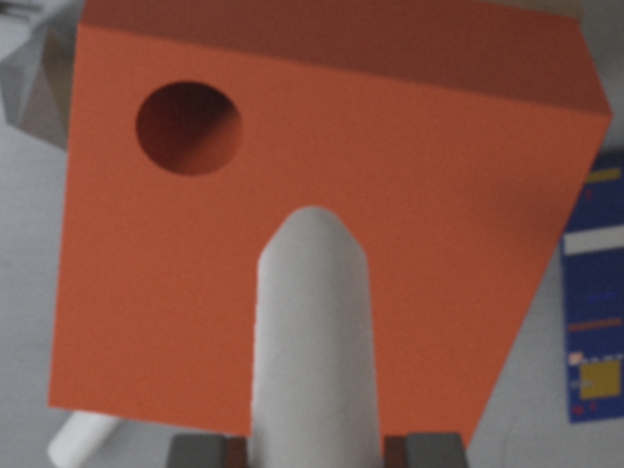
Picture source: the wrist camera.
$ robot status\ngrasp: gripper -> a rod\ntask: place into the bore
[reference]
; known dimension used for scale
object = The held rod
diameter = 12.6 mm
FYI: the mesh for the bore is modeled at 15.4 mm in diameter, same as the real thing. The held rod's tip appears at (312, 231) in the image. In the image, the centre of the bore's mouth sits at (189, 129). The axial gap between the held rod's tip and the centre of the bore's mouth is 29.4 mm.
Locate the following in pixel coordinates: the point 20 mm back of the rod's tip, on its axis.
(313, 339)
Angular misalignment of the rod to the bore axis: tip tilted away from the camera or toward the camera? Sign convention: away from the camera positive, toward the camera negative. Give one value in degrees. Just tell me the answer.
0
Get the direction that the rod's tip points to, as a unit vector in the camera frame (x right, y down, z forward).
[0.05, -0.68, 0.73]
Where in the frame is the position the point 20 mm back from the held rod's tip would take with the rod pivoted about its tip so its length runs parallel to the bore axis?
(313, 339)
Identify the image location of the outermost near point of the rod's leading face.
(315, 206)
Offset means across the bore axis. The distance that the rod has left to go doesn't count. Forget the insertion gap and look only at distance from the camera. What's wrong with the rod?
Too close to the camera.
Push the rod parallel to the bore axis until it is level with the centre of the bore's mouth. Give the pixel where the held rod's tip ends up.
(311, 108)
